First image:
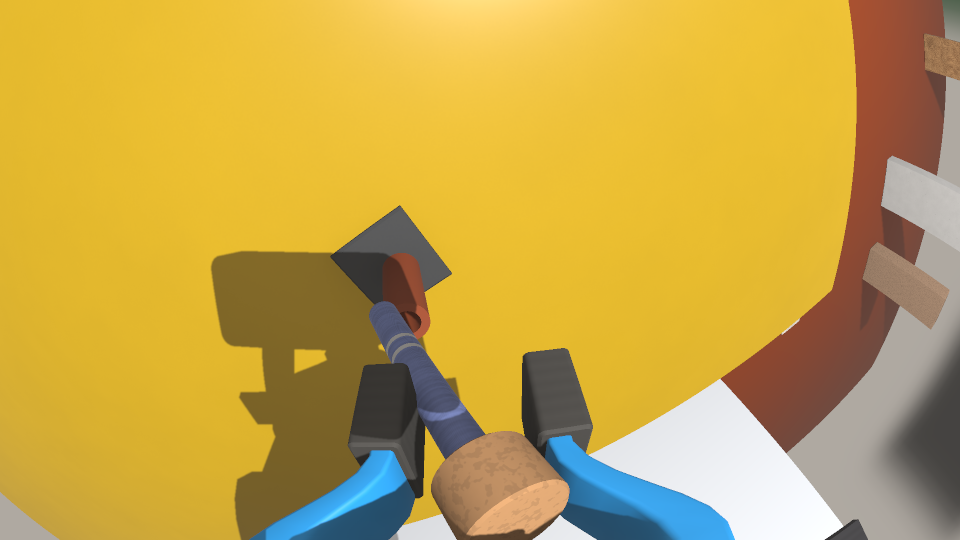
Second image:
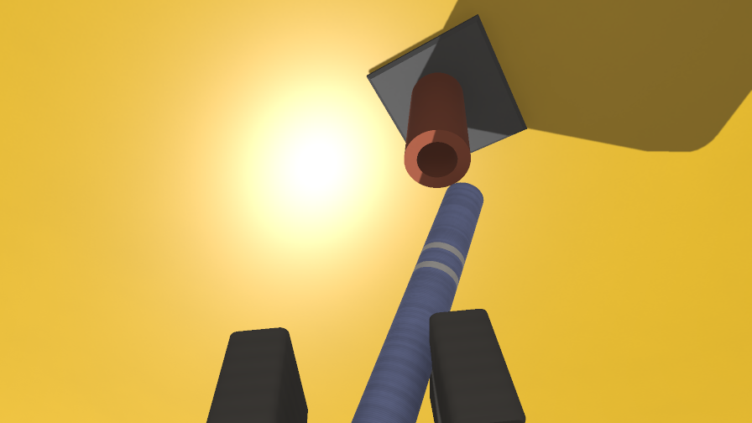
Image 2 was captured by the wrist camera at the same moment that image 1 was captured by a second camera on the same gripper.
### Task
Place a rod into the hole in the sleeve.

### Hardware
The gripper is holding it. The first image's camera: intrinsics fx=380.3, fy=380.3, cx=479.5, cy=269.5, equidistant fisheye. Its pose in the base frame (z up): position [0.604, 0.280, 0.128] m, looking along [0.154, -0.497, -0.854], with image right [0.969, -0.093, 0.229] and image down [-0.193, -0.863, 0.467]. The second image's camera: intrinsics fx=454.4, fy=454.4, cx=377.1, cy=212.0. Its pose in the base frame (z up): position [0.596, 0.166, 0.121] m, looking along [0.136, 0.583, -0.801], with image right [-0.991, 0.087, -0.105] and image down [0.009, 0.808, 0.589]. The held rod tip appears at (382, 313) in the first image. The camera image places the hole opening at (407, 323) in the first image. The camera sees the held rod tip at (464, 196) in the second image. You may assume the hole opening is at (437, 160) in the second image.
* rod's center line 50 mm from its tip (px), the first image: (458, 436)
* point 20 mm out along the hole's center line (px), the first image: (413, 369)
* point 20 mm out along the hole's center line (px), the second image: (437, 217)
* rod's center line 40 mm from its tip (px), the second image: (406, 358)
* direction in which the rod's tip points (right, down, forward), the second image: [0.35, -0.63, 0.69]
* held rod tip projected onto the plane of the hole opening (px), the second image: (463, 188)
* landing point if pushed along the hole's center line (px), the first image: (382, 307)

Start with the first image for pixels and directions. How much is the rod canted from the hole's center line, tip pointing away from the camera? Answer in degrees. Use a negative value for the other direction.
7

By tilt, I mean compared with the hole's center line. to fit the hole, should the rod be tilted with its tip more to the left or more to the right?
right

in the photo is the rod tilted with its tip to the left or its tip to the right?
left

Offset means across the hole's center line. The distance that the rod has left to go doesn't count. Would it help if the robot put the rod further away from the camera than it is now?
Yes

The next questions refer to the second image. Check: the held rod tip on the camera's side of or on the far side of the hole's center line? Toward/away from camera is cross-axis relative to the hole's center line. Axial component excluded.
far side

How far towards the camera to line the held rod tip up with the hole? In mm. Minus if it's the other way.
7.3

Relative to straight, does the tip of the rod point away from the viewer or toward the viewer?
toward
